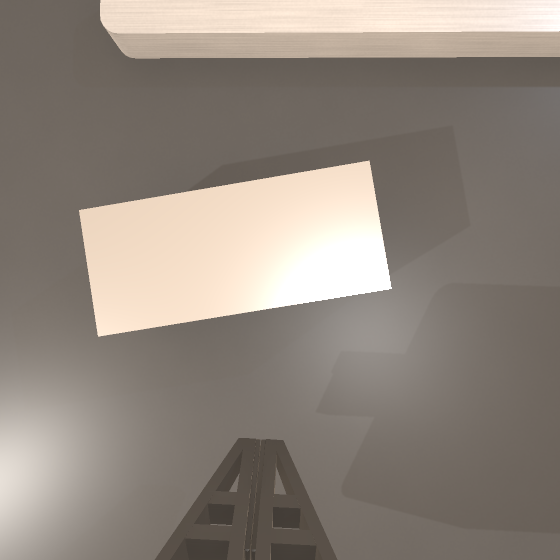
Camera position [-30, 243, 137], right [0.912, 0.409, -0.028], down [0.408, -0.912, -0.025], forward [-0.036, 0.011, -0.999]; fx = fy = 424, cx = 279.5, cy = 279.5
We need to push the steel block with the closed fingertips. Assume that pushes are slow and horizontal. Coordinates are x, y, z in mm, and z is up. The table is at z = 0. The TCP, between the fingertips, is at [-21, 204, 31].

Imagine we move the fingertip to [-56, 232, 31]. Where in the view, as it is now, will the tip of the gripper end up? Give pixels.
[178, 284]

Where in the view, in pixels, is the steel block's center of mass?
[241, 255]

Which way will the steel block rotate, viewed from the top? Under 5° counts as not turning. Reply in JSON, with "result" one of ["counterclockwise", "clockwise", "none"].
{"result": "clockwise"}
